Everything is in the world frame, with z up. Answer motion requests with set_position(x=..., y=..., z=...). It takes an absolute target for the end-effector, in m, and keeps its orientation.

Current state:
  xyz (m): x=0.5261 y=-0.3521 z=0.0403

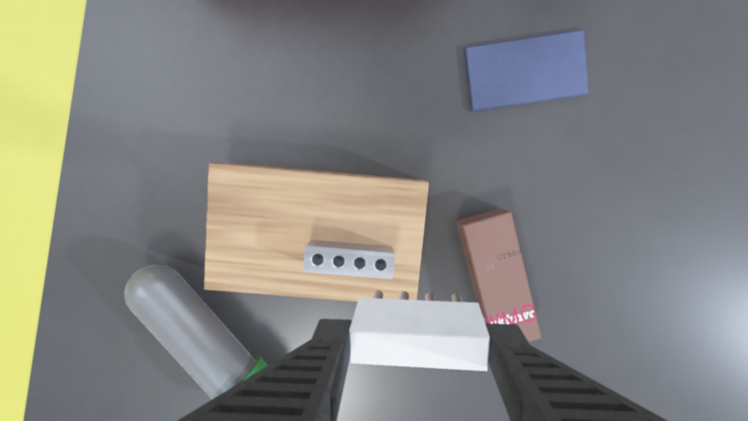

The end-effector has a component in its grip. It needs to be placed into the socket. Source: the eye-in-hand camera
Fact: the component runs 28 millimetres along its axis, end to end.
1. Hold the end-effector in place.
set_position(x=0.5261, y=-0.3521, z=0.0403)
